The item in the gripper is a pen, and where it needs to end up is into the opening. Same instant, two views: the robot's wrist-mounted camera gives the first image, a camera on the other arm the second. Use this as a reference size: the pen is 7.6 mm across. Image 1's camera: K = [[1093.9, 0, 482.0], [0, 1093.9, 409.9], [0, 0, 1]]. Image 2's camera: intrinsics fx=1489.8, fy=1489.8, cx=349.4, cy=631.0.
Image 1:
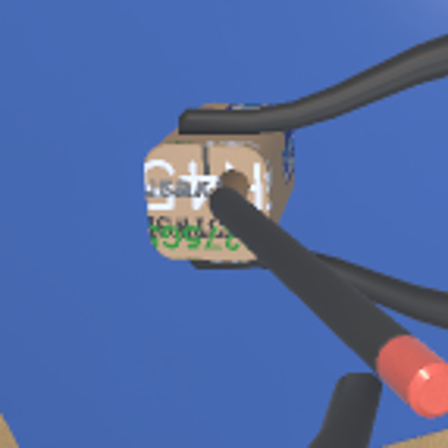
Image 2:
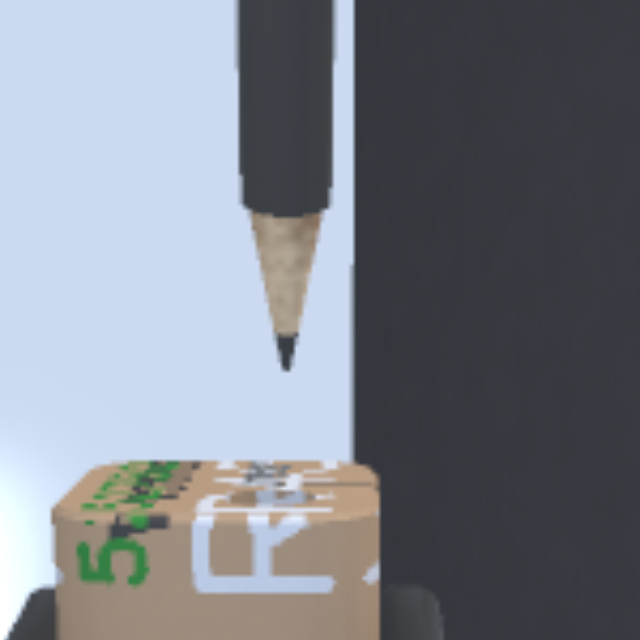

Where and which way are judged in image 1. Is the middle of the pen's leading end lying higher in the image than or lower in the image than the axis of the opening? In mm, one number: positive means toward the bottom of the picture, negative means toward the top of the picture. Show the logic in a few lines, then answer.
Leading end at [210, 190], opening at [233, 186]
Gap along the axis ≈ 11.0 mm
Pushed straight in, it lands at [217, 180]
Its miss has a component of 6.2 px toward the top of the picture
Scale that way ≈ 4.11 px/mm
Offset = 6.2 / 4.11 = 1.5 mm
=> -1.5

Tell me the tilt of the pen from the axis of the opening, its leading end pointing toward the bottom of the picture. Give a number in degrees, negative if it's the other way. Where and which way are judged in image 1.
1

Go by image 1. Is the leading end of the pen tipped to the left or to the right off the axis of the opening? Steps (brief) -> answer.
Leading end at [210, 190]
50 mm back along its center line: [264, 238]
If it were straight, that would be at [168, 247]
The difference has a component of 93.5 px to the right
At about 5.2 px/mm, that's 93.5 / 5.2 = 18.0 mm
Its rear end leans asin(18.0 / 50) = 21° that way, so its leading end points to the left
=> left
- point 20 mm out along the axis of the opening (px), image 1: [220, 205]
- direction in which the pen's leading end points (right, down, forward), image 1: [-0.42, -0.36, 0.83]
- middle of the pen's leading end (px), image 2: [286, 369]
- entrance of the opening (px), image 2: [270, 497]
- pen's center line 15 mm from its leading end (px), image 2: [286, 205]
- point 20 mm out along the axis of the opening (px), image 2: [266, 266]
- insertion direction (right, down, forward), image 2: [0.00, 0.96, 0.27]
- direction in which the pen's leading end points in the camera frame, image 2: [-0.02, 0.80, 0.60]
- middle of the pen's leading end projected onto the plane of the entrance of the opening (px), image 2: [287, 490]

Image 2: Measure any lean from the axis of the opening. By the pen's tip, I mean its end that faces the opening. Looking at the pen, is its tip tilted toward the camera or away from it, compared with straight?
away

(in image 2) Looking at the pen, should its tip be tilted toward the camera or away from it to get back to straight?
toward

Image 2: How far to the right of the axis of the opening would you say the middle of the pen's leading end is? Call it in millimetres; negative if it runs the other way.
1.6

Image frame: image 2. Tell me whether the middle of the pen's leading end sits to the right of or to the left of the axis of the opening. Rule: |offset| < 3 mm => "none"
none
